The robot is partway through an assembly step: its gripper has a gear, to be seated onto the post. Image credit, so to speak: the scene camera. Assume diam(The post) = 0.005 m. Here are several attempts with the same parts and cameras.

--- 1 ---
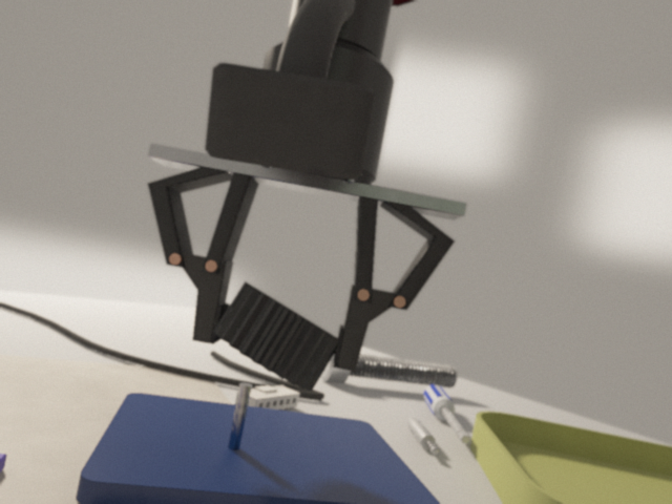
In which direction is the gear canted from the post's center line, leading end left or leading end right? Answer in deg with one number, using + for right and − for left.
-21.1

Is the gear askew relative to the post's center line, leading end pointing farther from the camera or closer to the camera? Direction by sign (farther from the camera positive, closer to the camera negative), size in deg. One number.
-3.9
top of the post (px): (246, 384)

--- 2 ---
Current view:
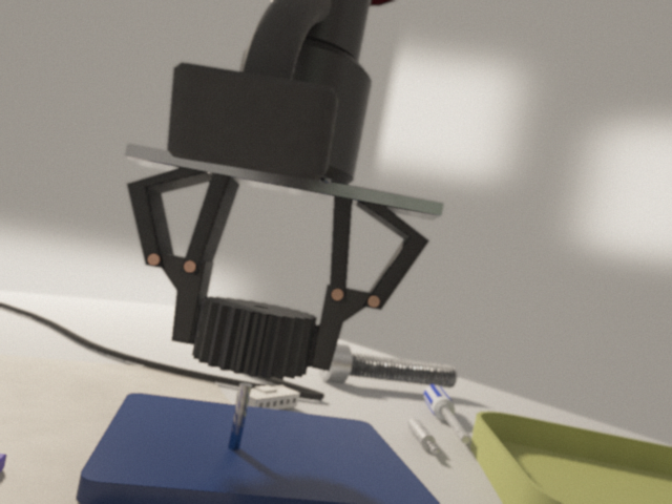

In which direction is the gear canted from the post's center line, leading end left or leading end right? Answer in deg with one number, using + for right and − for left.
0.0

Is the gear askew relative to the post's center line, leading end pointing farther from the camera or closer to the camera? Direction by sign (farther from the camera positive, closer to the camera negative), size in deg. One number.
0.0
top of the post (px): (246, 384)

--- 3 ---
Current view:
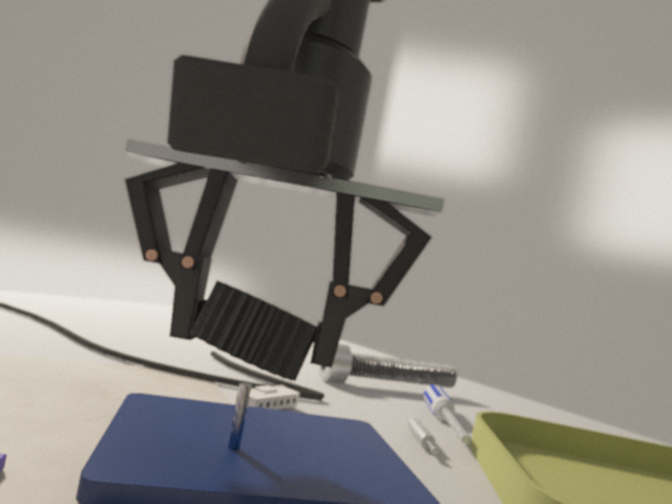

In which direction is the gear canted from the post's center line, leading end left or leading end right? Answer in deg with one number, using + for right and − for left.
-15.0

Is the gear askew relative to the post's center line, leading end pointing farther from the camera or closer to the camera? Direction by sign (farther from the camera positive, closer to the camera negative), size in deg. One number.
-6.6
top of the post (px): (246, 384)

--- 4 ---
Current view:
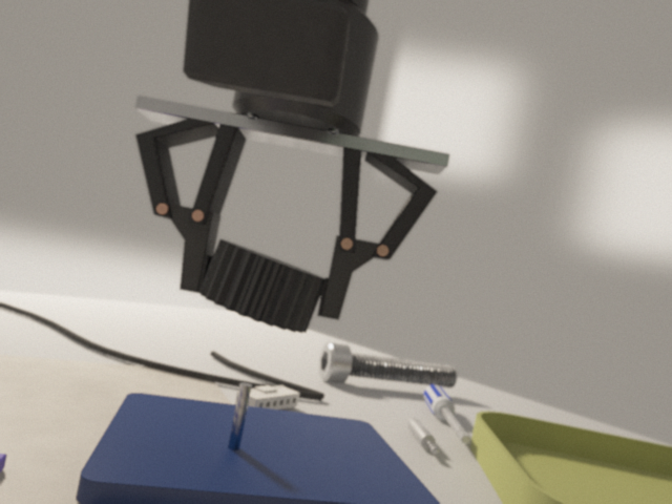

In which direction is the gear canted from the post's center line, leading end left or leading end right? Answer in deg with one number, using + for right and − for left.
-10.2

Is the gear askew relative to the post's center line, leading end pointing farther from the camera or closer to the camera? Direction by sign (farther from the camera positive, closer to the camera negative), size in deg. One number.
1.6
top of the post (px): (246, 384)
